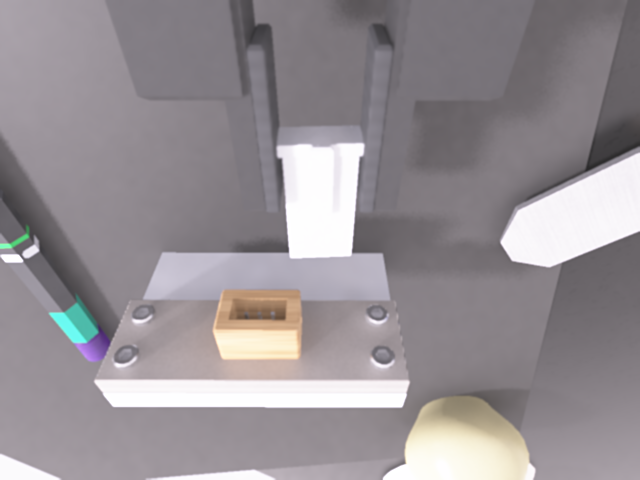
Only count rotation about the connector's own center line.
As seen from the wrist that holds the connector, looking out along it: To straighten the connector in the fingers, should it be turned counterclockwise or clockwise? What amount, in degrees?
2.8° clockwise
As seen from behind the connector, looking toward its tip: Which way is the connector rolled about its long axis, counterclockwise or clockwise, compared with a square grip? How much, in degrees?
2.8° counterclockwise
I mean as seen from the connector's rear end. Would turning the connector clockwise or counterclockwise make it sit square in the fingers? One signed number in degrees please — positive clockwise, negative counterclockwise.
+2.8
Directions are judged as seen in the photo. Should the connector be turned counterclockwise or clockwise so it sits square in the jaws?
clockwise
